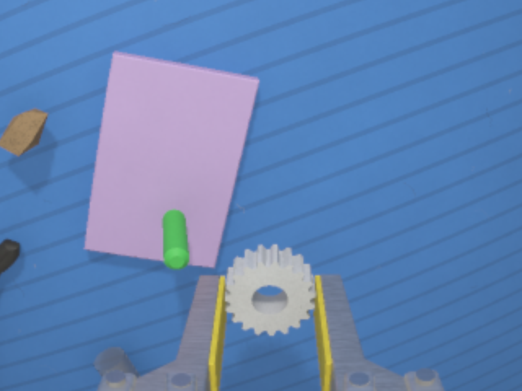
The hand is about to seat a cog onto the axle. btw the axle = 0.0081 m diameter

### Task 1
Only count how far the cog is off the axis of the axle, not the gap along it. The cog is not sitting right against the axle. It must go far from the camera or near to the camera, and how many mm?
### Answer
Near to the camera, by 9 mm.

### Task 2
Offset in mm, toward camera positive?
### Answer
-9 mm

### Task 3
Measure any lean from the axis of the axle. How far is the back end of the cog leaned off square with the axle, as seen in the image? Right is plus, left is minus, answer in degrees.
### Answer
-10°

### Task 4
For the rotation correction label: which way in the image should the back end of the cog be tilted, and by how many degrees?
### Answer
Right, 10°

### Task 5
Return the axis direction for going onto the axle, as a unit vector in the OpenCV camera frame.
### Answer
[-0.14, -0.33, 0.93]

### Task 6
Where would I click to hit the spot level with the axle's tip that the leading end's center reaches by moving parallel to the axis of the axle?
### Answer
(265, 269)

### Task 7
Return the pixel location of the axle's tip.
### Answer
(176, 262)

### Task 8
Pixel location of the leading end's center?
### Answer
(269, 281)

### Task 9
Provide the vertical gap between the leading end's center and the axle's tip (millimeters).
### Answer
7 mm

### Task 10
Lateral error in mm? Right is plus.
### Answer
27 mm

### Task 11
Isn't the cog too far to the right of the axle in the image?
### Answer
Yes

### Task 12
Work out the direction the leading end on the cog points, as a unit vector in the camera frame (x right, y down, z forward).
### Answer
[0.03, -0.32, 0.95]
